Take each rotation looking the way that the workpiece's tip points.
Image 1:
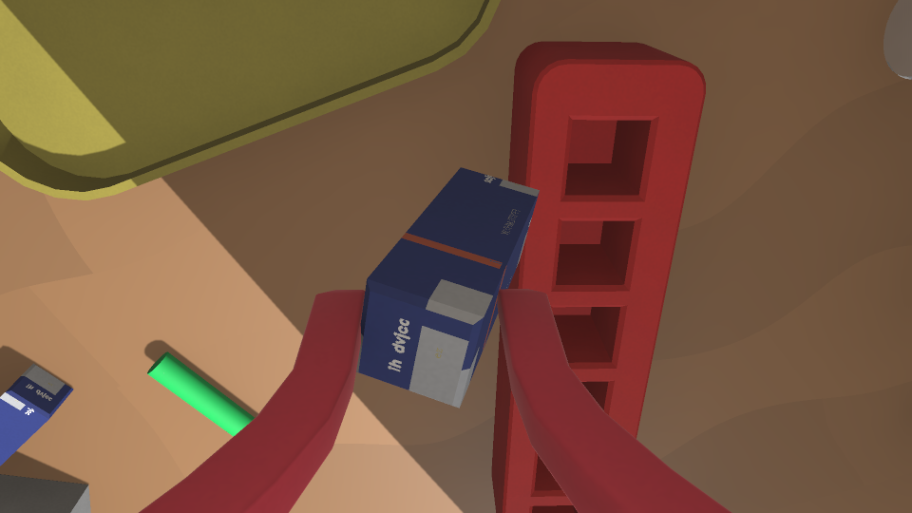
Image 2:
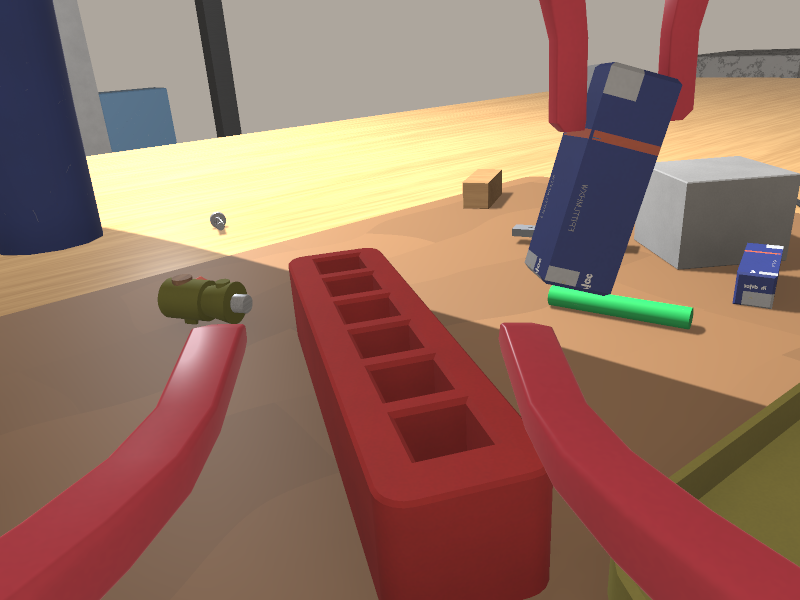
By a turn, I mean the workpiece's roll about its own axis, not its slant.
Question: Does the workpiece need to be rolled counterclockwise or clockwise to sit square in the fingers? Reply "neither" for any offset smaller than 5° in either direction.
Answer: counterclockwise
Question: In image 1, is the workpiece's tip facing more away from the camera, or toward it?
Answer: away
